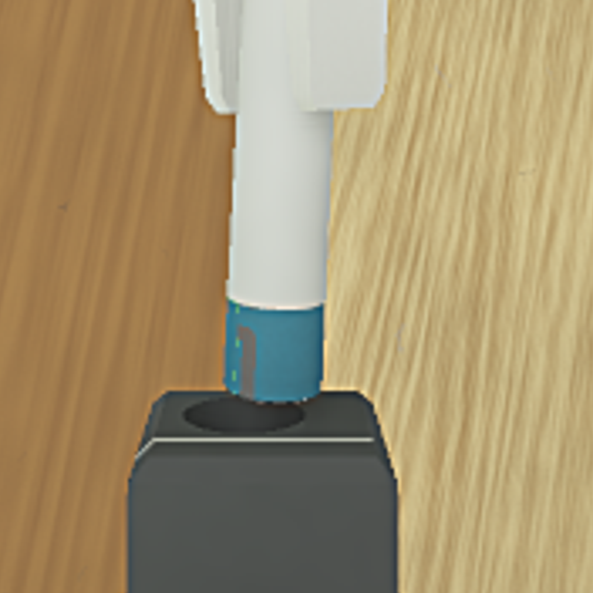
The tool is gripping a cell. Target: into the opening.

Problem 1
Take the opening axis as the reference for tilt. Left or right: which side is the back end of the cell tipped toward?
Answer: Right
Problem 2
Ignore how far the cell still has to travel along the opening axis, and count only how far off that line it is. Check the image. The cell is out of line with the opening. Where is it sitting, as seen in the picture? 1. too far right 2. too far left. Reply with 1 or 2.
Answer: 1
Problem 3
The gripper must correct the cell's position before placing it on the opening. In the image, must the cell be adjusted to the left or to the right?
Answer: To the left
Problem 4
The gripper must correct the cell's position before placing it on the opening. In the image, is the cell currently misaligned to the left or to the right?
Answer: To the right
